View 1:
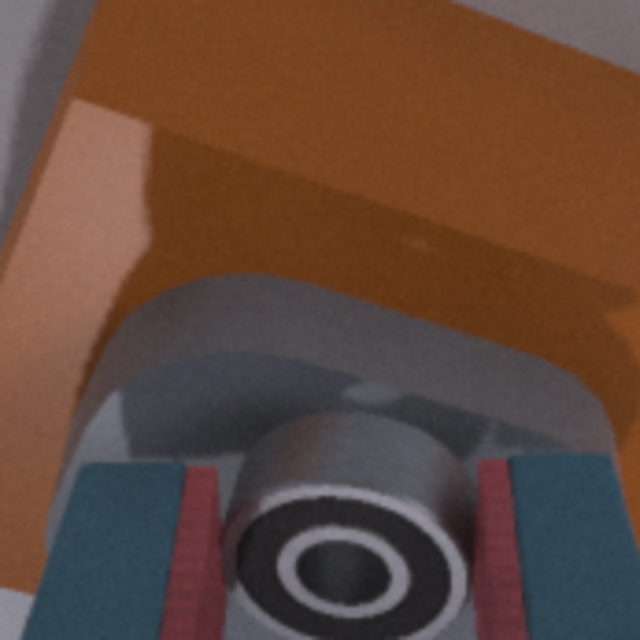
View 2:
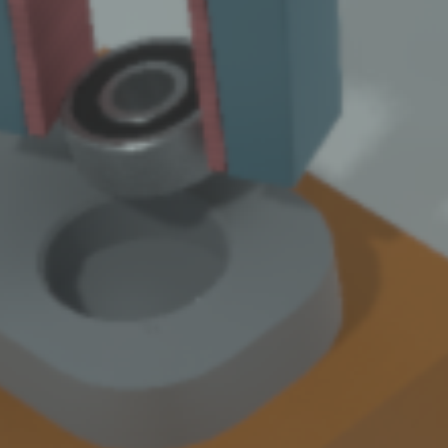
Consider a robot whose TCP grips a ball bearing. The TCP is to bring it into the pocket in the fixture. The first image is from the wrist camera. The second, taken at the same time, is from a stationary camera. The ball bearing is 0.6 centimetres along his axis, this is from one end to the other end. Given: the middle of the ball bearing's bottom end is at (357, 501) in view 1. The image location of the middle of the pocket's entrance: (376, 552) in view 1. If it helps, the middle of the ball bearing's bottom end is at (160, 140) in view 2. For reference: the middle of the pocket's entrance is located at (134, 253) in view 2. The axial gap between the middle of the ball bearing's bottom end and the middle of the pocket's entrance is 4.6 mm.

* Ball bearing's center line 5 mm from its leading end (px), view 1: (345, 561)
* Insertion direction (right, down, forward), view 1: [-0.06, -0.55, 0.84]
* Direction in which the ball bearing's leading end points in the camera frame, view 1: [0.09, -0.54, 0.84]
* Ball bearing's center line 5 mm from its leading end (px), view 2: (146, 98)
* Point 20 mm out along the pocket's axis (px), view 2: (104, 88)
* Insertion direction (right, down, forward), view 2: [0.08, 0.66, 0.75]
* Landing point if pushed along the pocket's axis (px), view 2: (167, 177)
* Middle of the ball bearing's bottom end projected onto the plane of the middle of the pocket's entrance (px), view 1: (358, 450)

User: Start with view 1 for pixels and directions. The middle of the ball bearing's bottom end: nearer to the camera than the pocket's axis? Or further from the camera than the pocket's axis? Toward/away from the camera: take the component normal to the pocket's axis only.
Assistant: Nearer

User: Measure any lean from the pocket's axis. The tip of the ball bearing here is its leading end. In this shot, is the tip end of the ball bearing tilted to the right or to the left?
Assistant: It's tilted to the right.

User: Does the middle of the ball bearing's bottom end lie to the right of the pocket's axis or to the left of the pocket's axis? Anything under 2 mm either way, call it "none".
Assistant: none

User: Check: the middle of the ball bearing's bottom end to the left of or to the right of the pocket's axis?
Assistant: Left

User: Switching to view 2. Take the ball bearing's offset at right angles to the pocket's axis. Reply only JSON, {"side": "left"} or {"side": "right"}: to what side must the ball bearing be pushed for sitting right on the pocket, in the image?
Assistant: {"side": "left"}

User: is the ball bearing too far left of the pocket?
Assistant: no
